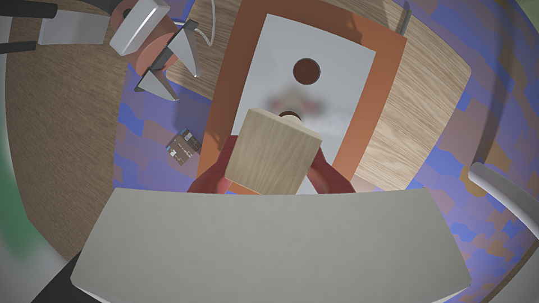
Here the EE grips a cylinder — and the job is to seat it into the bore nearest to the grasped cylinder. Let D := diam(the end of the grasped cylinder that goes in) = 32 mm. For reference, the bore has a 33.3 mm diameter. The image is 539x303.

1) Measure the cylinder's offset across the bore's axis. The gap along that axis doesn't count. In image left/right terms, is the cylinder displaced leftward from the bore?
No
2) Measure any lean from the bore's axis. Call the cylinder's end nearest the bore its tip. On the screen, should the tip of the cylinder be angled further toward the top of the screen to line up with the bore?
Yes
